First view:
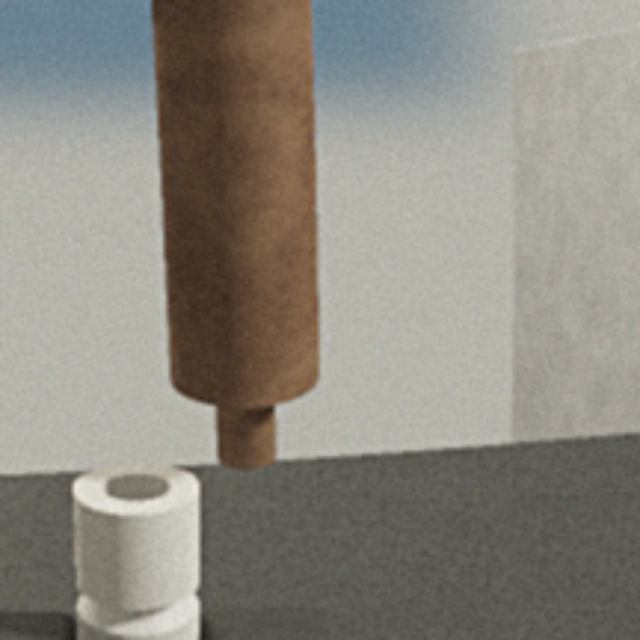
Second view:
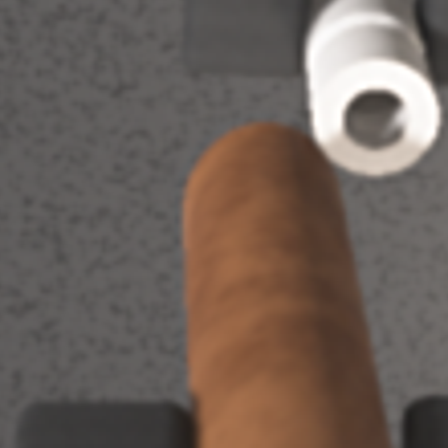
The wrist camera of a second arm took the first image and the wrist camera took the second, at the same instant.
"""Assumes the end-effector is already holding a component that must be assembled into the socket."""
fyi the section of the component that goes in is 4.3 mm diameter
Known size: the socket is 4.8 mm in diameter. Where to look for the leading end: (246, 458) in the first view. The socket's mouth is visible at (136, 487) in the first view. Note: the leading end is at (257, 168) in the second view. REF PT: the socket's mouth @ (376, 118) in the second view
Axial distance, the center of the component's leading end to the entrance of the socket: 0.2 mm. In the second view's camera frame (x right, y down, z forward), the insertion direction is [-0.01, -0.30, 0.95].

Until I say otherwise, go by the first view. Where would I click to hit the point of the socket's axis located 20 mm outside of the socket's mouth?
(131, 199)
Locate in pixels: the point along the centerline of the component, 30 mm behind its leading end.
(232, 31)
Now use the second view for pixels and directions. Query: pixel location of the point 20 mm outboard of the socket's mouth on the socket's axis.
(400, 255)
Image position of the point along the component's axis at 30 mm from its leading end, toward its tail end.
(285, 404)
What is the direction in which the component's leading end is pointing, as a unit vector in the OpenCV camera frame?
[-0.05, -0.31, 0.95]
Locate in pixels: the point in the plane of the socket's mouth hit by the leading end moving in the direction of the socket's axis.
(257, 167)
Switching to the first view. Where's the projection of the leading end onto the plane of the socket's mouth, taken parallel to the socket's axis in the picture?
(246, 461)
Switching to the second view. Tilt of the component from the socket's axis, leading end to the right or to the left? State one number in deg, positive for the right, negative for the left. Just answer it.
-2
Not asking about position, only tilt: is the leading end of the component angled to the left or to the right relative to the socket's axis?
left
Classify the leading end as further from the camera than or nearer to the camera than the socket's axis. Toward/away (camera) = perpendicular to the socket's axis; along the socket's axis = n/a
further
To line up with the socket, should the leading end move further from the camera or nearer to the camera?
nearer
